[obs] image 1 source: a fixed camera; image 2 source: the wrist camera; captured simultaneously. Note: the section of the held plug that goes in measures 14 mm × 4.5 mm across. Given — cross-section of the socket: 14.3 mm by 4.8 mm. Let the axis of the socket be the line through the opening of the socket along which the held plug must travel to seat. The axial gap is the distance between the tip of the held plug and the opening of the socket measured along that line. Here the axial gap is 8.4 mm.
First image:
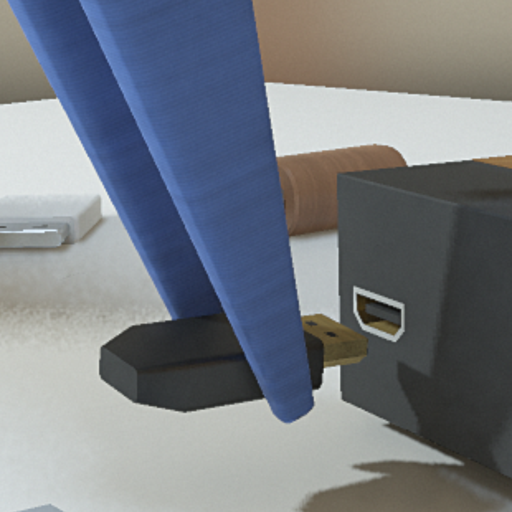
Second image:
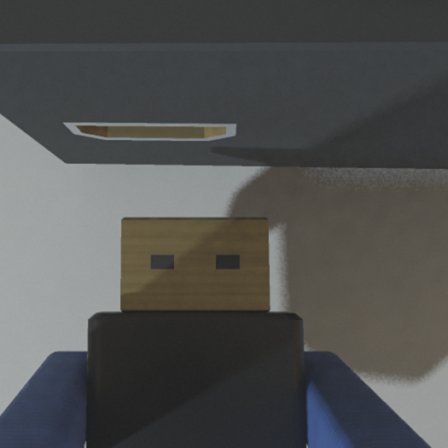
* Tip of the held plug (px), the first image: [344, 339]
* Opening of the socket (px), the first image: [378, 315]
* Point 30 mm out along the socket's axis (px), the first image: [202, 342]
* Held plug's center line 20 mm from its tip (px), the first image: [226, 357]
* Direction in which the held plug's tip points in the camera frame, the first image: [0.77, -0.06, 0.63]
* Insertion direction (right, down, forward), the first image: [0.79, -0.08, 0.60]
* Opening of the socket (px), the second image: [152, 131]
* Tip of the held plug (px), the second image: [193, 219]
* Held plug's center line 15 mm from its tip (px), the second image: [194, 375]
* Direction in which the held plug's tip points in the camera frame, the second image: [0.00, -0.99, 0.13]
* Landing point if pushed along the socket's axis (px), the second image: [196, 136]
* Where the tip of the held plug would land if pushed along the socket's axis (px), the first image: [391, 331]
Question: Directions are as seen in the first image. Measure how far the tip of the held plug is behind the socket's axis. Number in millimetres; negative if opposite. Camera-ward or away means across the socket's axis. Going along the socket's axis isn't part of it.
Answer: -3.6
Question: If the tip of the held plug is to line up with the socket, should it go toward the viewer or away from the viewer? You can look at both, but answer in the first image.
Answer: Away
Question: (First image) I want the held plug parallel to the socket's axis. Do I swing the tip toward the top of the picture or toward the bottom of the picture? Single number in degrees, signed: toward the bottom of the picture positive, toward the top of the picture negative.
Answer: 0
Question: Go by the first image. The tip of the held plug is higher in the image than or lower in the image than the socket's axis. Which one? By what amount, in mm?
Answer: 2.9 mm lower
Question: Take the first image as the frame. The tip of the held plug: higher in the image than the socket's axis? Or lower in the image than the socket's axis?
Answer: Lower
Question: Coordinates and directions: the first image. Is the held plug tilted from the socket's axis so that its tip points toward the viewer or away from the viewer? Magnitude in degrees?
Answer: 2 degrees away
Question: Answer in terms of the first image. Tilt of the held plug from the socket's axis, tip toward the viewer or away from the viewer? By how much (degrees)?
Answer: 2 degrees away
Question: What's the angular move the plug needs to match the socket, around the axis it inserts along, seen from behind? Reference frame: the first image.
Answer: 5 degrees counterclockwise
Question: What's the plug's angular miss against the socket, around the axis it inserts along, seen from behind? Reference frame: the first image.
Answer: 5 degrees clockwise
